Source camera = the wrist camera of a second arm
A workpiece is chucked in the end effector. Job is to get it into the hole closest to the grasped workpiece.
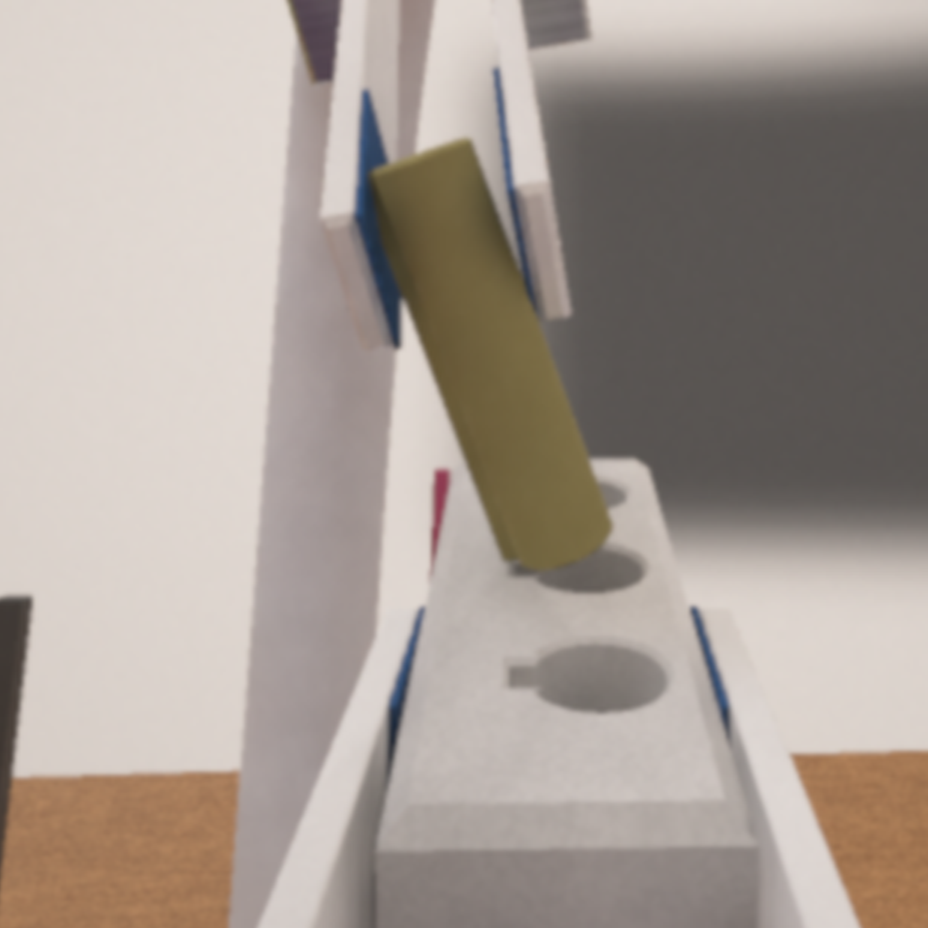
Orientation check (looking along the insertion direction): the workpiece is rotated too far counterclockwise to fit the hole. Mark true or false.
False
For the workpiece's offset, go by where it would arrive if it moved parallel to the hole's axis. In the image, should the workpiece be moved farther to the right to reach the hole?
Yes
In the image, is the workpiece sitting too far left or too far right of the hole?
Left
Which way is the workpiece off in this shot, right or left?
It's off to the left.
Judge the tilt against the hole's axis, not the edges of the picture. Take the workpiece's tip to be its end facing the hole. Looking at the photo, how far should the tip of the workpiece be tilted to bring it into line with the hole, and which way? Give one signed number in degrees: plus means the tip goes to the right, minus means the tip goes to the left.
-20°
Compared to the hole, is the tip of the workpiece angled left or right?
Right.
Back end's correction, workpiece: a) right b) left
a
